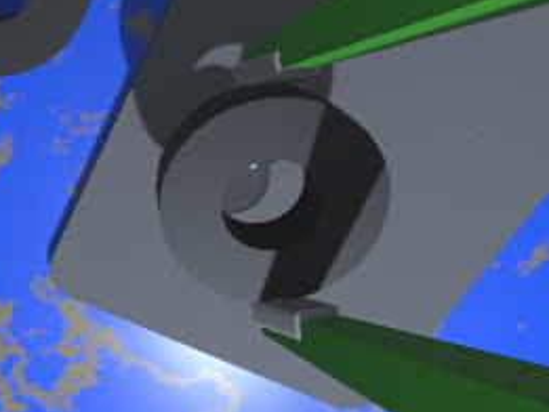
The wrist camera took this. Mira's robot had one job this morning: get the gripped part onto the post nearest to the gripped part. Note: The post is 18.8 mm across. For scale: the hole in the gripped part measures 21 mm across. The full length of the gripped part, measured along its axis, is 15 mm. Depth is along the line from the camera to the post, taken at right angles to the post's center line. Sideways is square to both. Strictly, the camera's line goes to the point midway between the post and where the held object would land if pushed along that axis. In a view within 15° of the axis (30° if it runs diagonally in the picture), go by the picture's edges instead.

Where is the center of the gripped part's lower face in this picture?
(257, 182)
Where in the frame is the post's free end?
(231, 182)
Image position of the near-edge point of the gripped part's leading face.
(216, 94)
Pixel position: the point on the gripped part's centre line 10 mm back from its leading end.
(266, 198)
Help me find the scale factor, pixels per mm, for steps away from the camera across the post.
3.8
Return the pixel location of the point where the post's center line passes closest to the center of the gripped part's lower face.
(232, 185)
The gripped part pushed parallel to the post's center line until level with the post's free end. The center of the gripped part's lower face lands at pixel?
(256, 179)
